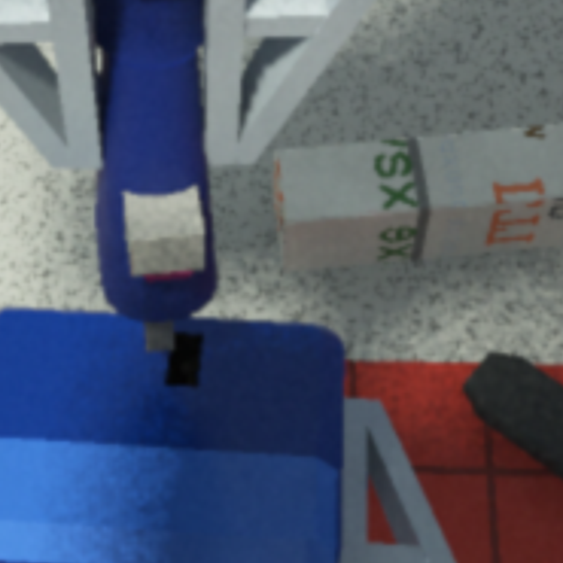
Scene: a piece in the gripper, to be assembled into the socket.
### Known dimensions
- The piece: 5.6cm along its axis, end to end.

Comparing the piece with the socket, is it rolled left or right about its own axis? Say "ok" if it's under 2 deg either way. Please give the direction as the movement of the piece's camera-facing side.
right

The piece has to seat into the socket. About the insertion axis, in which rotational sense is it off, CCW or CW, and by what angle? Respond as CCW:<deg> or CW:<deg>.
CCW:11.9

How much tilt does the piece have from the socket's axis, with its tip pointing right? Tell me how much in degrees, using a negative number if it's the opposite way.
-0.8

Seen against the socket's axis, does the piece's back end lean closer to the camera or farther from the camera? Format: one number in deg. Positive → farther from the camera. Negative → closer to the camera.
-0.1

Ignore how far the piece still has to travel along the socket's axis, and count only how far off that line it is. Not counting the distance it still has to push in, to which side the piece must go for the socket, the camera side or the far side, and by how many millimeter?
To the far side, 1 mm.

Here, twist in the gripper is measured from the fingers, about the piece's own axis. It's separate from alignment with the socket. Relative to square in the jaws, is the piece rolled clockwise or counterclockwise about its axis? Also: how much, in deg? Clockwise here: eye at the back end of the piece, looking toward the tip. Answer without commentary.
counterclockwise, 5.3 deg

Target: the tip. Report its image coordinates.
(156, 327)

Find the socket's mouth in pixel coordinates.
(184, 359)

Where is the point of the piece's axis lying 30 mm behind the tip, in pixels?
(150, 74)

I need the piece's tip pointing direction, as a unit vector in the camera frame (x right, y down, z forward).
[0.00, 0.72, 0.69]

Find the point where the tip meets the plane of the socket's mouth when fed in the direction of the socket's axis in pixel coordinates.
(158, 368)

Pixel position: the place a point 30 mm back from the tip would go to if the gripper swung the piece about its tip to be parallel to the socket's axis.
(144, 74)
